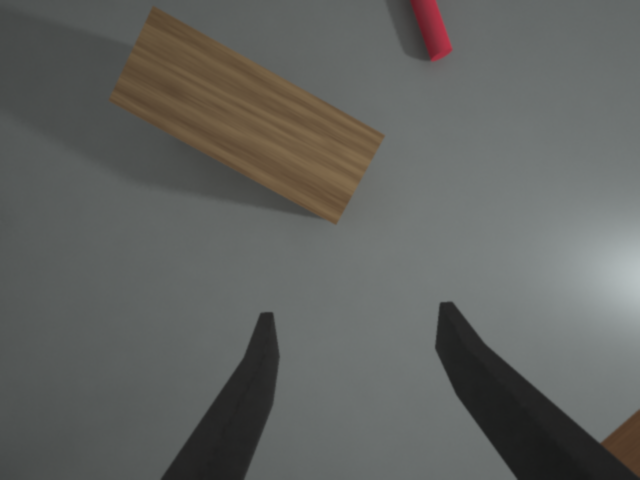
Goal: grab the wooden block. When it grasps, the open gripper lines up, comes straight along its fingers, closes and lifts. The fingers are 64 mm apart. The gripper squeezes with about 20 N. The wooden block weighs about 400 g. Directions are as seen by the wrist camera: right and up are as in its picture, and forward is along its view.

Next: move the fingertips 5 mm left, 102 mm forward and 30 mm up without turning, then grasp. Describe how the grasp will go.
The fingers miss it, and close on air.

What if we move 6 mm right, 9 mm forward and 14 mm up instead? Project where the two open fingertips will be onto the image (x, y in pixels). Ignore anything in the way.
(293, 296) and (443, 287)

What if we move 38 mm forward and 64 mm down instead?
(286, 439) and (410, 433)

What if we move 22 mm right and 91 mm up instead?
(332, 108) and (493, 97)

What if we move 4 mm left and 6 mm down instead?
(267, 351) and (427, 342)

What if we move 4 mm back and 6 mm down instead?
(275, 355) and (440, 346)

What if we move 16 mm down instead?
(276, 375) and (437, 366)

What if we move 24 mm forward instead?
(283, 321) and (419, 313)

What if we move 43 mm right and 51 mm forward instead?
(366, 309) and (482, 302)
